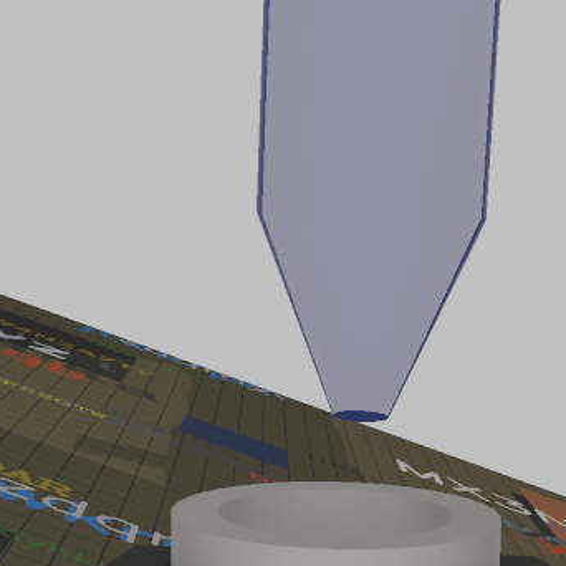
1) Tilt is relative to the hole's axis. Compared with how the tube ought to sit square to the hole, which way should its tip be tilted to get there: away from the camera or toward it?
Toward it
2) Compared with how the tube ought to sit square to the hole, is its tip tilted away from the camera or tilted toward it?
Away from the camera
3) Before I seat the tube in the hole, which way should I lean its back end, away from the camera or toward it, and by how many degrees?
Away from the camera, by 4 degrees.
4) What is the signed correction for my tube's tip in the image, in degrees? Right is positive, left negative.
2°
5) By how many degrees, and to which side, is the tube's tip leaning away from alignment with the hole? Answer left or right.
2 degrees, left
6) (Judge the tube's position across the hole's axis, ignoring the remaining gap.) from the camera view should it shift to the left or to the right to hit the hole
to the left
